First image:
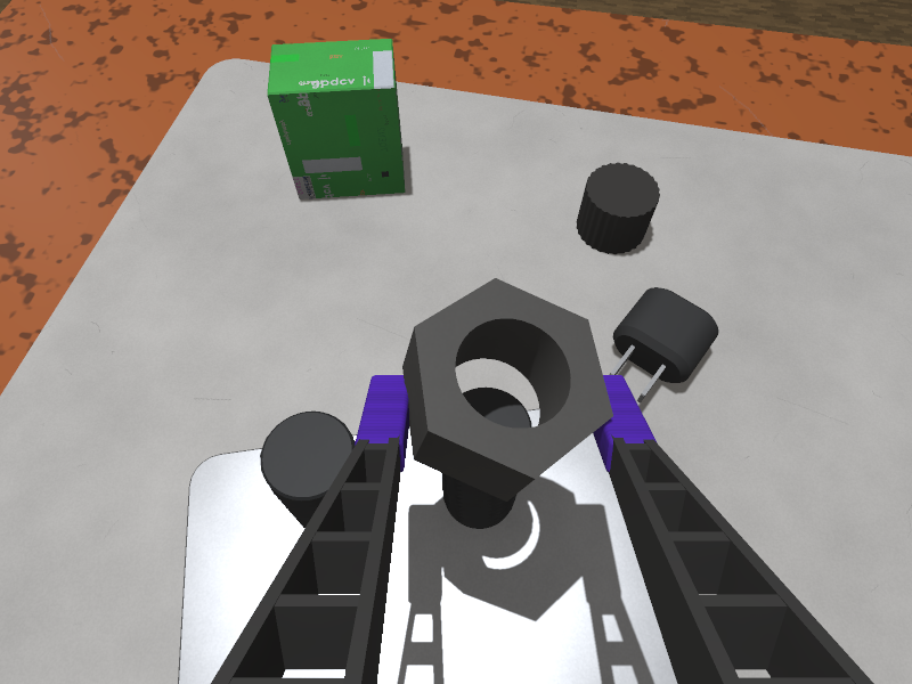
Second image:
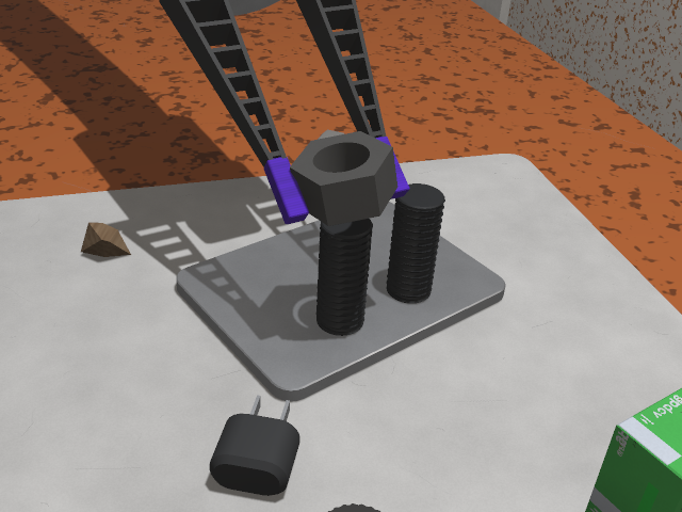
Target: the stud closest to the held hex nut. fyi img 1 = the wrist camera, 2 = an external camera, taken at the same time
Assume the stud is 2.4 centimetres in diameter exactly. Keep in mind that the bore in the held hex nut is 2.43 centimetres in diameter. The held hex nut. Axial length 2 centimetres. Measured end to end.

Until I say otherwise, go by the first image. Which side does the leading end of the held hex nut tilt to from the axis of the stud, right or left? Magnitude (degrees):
Left, 12 degrees
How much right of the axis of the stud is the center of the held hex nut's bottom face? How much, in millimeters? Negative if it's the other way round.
0
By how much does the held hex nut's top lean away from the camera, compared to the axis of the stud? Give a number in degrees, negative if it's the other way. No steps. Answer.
-2
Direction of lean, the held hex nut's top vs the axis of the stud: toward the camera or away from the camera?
Toward
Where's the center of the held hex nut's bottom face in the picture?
(489, 406)
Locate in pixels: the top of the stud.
(486, 427)
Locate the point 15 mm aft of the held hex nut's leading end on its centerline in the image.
(506, 381)
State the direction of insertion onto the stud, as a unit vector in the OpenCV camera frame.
[0.00, 0.49, 0.87]
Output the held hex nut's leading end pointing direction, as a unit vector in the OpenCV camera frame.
[-0.19, 0.43, 0.88]
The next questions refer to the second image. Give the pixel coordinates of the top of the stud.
(346, 222)
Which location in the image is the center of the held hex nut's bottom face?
(348, 197)
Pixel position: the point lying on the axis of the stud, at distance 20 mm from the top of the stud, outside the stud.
(349, 183)
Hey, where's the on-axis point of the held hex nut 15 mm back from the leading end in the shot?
(343, 168)
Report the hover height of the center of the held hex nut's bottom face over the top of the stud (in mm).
13 mm
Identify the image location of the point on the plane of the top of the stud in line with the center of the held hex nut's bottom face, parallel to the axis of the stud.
(346, 222)
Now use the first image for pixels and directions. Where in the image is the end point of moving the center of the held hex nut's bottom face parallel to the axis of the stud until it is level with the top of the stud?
(487, 427)
